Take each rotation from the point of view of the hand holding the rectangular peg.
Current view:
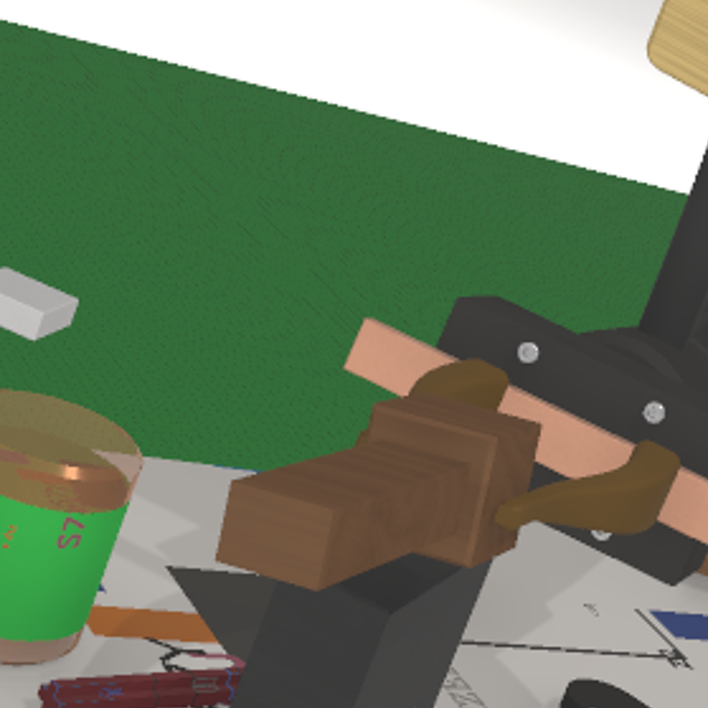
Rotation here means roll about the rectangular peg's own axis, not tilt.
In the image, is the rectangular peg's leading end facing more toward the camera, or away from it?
toward

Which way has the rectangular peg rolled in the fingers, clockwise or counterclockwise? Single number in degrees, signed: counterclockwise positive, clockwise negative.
-11
